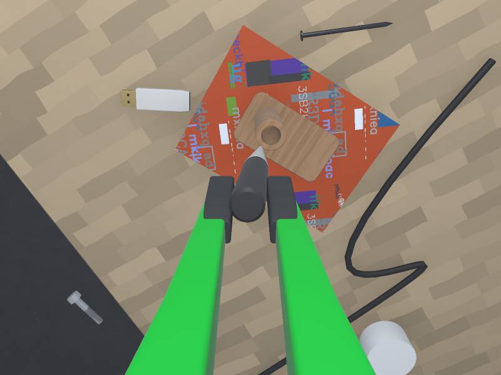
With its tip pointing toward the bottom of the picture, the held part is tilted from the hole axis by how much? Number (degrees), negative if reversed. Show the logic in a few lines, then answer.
Tip at [260, 148]
50 mm back along its center line: [256, 166]
If it were straight, that would be at [263, 176]
The difference has a component of 9.3 px toward the top of the picture
At about 2.31 px/mm, that's 9.3 / 2.31 = 4.0 mm
Its rear end leans asin(4.0 / 50) = 5° that way, so its tip points toward the bottom of the picture
=> 5
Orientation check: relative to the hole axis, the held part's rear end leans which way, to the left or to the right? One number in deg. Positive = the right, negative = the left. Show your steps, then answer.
Tip at [260, 148]
50 mm back along its center line: [256, 166]
If it were straight, that would be at [263, 176]
The difference has a component of 7.2 px to the left
At about 2.41 px/mm, that's 7.2 / 2.41 = 3.0 mm
Its rear end leans asin(3.0 / 50) = 3° that way, so its tip points to the right
=> -3
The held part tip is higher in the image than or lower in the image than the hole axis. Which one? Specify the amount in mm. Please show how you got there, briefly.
Tip at [260, 148], hole at [271, 135]
Gap along the axis ≈ 22.2 mm
Pushed straight in, it lands at [259, 139]
Its miss has a component of 3.9 px toward the bottom of the picture
Scale that way ≈ 1.68 px/mm
Offset = 3.9 / 1.68 = 2.3 mm
=> Lower, 2.3 mm
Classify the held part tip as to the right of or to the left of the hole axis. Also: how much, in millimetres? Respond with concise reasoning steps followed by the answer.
Tip at [260, 148], hole at [271, 135]
Gap along the axis ≈ 22.2 mm
Pushed straight in, it lands at [259, 139]
Its miss has a component of 11.4 px to the left
Scale that way ≈ 1.71 px/mm
Offset = 11.4 / 1.71 = 6.7 mm
=> Left, 6.7 mm
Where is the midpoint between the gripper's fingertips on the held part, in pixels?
[250, 185]
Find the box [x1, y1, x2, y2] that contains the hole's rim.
[261, 125, 280, 144]
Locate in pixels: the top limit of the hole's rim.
[271, 125]
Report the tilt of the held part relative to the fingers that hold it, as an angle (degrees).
12°
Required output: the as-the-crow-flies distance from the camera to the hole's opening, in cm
23.8 cm
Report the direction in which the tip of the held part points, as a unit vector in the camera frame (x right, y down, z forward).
[0.06, -0.25, 0.97]
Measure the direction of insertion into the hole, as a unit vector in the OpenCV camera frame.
[0.00, -0.33, 0.95]
